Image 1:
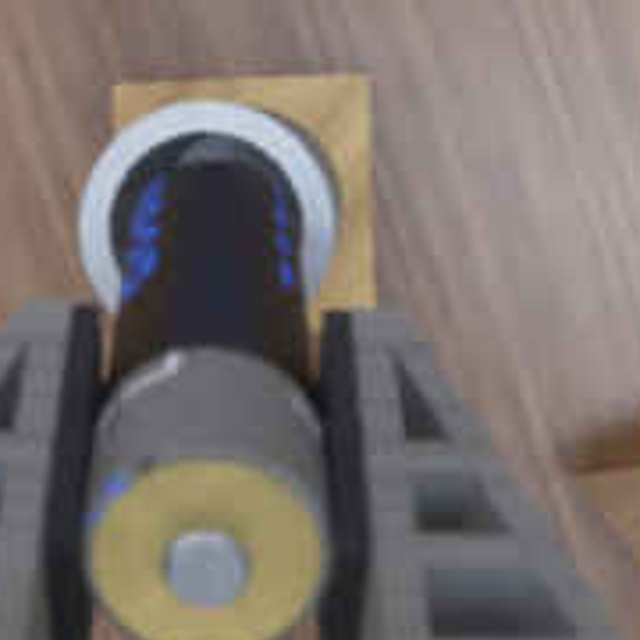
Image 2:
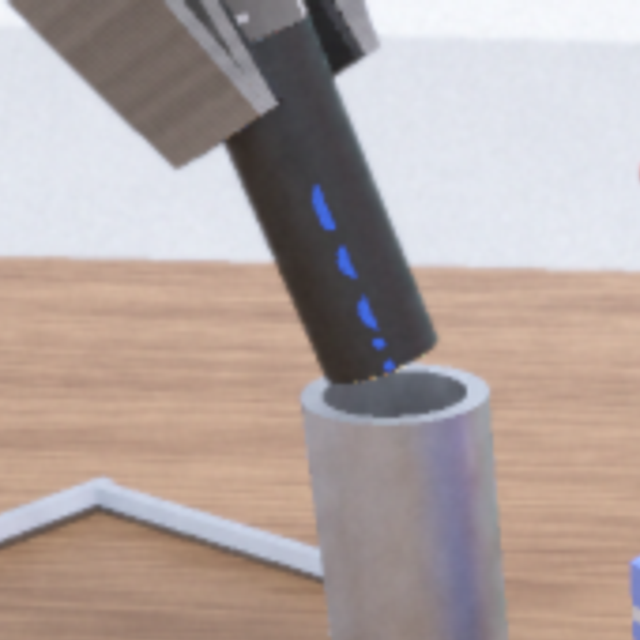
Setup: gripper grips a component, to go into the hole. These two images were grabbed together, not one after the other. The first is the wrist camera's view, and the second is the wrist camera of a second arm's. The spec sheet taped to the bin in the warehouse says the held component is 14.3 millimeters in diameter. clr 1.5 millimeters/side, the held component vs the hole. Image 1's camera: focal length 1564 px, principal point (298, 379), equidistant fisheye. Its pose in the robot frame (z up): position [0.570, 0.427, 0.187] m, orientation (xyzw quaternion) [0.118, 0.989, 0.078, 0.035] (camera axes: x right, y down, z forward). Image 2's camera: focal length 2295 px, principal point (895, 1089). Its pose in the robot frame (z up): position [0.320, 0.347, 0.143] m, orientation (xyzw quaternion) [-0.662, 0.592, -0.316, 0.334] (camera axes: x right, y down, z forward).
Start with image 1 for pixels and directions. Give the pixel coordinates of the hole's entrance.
(205, 229)
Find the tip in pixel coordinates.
(213, 237)
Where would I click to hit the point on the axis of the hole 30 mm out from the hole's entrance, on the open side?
(157, 258)
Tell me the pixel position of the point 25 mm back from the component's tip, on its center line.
(210, 366)
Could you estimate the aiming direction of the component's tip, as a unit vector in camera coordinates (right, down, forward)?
[-0.04, -0.44, 0.90]
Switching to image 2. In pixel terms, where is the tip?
(383, 361)
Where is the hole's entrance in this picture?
(395, 393)
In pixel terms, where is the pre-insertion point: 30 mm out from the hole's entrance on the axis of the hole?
(367, 129)
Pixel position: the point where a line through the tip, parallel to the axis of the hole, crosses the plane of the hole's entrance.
(386, 395)
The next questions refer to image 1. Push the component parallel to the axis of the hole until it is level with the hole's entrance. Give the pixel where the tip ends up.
(218, 234)
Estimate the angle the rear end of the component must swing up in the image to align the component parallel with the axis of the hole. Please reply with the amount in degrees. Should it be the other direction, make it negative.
17
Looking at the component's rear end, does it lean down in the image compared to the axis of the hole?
Yes
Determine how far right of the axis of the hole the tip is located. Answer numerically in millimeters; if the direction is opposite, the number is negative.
1.1
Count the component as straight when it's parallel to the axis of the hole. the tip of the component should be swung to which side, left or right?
right
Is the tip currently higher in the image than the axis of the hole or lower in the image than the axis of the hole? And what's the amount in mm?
0.5 mm lower
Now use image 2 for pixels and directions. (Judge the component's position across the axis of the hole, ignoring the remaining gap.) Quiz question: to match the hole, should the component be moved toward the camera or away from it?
Away from it
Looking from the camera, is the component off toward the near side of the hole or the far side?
Near side
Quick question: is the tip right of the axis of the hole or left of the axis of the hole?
Left
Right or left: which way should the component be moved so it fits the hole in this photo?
right
